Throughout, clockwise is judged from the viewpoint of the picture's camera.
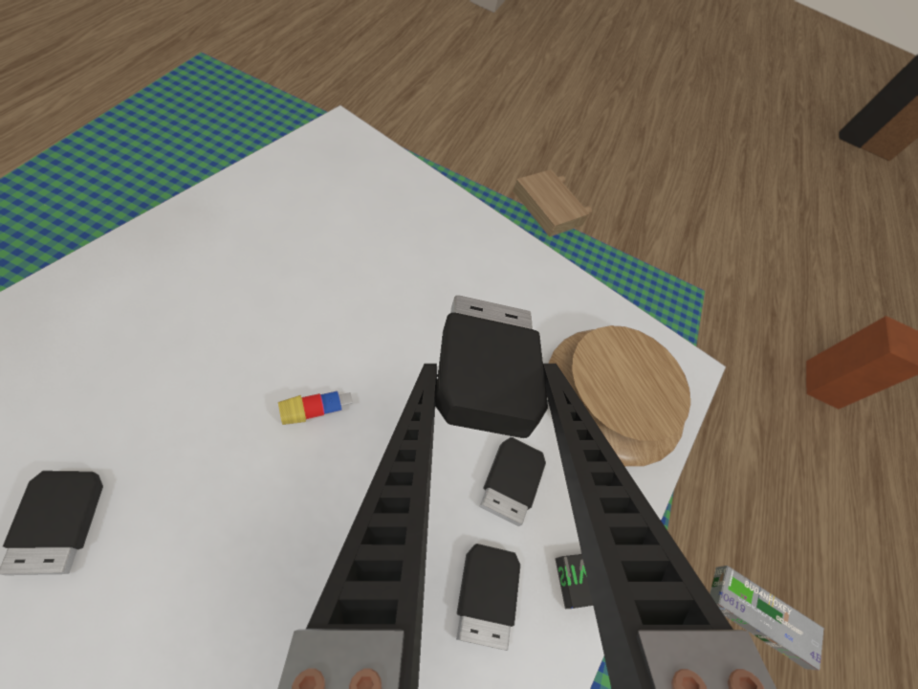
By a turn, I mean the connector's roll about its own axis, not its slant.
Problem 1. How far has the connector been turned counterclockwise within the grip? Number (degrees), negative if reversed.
-14
